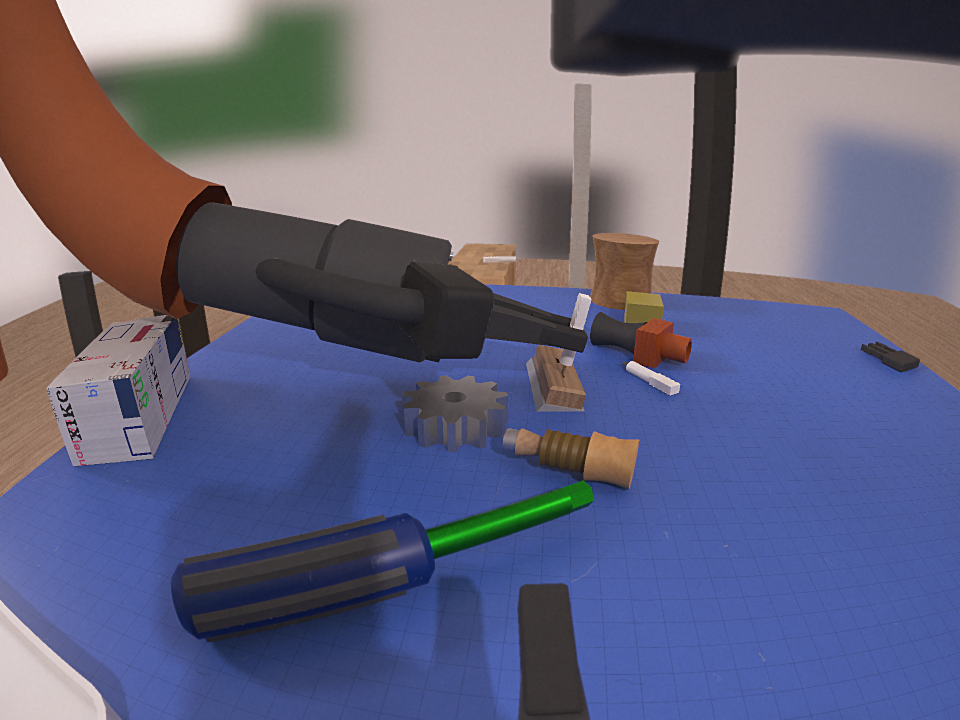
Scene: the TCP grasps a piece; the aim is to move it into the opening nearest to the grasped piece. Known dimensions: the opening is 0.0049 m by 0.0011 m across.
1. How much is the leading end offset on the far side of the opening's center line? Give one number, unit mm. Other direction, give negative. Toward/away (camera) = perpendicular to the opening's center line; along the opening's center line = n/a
+1.2
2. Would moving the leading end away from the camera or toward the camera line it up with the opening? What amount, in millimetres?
toward, 1.2 mm
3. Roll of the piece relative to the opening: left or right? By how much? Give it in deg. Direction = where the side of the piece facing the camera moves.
Can't tell exactly from this view: probably between 7° left and 51° right. I'd look again from closer, or from another side.
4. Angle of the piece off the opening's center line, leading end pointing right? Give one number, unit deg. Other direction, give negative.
-1
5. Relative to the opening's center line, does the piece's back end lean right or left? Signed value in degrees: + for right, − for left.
+1
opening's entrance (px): (563, 375)
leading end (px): (562, 374)
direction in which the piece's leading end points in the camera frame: [-0.21, 0.91, 0.36]
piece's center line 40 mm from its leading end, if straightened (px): (581, 304)
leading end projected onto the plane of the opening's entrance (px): (562, 374)
